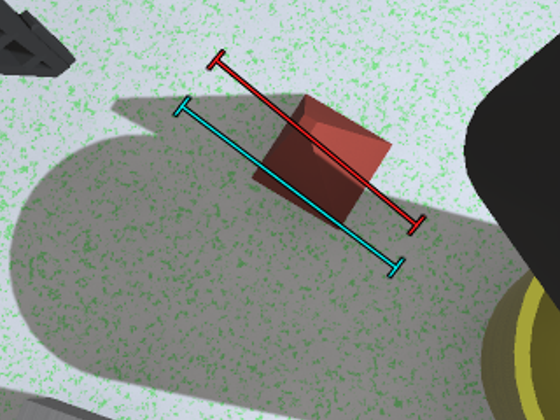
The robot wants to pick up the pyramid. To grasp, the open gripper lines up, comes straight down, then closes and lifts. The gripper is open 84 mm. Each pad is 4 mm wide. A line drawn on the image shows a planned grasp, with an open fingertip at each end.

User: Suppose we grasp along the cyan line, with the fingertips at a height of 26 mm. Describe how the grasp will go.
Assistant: The fingers miss it, and close on air.
